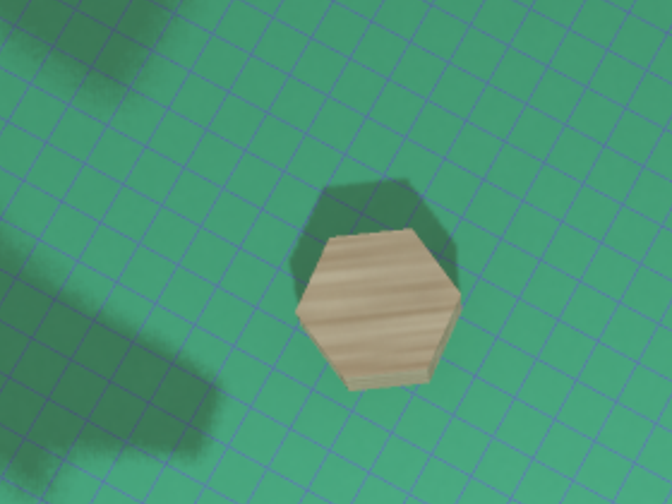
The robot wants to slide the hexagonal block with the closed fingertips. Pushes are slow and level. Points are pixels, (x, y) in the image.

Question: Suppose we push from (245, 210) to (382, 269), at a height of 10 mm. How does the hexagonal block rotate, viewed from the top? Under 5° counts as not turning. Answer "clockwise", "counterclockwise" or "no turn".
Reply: clockwise
